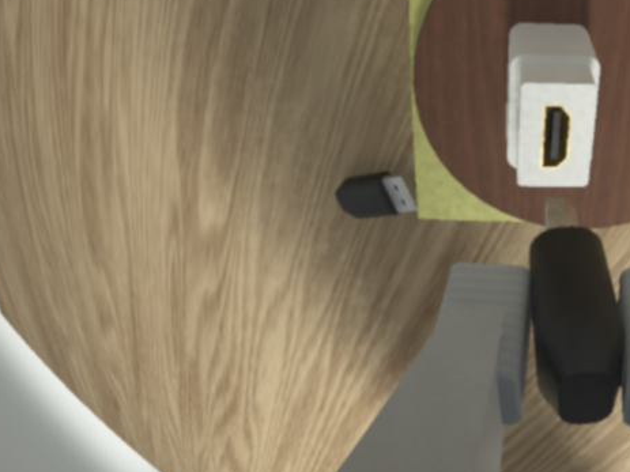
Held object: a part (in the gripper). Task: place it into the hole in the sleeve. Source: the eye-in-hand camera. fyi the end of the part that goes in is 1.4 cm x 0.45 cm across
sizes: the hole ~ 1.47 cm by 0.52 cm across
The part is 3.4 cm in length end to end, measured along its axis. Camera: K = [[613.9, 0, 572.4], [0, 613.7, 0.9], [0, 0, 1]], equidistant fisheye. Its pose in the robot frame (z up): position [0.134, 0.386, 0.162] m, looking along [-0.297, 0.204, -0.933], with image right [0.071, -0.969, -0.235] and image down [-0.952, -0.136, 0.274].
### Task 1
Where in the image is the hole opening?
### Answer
(556, 137)
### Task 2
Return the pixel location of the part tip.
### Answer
(560, 234)
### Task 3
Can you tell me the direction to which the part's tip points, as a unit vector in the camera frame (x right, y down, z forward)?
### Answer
[-0.10, -0.24, 0.97]
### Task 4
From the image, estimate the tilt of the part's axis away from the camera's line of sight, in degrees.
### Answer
36°
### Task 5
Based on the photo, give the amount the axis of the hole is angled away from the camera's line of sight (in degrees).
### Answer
31°
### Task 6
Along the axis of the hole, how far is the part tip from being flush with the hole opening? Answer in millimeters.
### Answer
35 mm
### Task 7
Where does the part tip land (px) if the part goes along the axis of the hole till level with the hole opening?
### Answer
(545, 125)
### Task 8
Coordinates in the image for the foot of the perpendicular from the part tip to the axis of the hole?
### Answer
(574, 247)
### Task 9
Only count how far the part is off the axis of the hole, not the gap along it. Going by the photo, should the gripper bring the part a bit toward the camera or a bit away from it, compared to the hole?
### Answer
A bit away from the camera, 3 mm.
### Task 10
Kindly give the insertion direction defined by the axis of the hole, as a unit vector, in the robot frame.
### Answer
[0.00, 0.34, -0.94]
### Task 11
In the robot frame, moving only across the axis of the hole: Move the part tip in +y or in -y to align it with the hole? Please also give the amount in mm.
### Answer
-y, 2 mm
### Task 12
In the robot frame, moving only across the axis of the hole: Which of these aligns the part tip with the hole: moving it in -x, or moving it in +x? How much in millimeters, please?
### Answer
-x, 3 mm
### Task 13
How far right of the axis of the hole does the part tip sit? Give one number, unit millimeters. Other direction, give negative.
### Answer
-2
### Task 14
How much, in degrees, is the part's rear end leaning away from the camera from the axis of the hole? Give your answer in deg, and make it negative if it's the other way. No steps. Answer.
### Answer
-4
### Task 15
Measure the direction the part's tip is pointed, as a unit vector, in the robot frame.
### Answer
[-0.07, 0.33, -0.94]
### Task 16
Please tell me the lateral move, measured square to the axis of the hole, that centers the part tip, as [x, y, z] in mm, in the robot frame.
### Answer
[-2.8, -2.2, -0.8]
